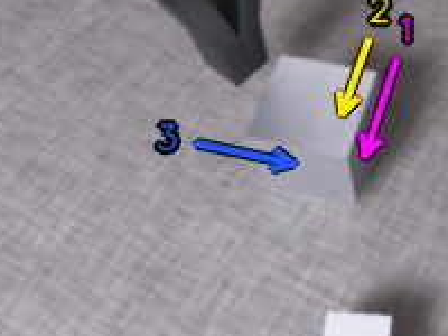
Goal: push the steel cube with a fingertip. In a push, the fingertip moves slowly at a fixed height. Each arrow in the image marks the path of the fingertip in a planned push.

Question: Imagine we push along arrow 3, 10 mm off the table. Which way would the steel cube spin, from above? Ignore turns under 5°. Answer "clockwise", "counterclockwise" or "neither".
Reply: counterclockwise

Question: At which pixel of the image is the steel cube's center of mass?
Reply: (319, 131)

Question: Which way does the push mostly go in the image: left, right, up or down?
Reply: right

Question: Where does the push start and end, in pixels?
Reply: From (197, 143) to (292, 163)
